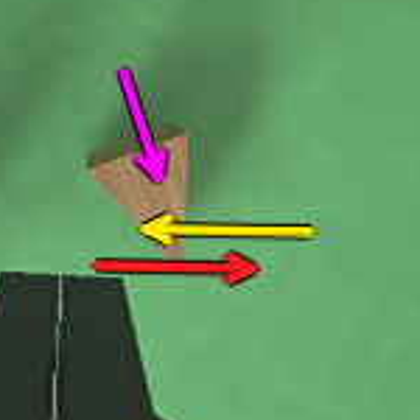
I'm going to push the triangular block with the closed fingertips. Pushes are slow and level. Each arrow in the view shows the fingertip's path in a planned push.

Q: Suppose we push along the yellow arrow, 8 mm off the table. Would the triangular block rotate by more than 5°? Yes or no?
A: Yes
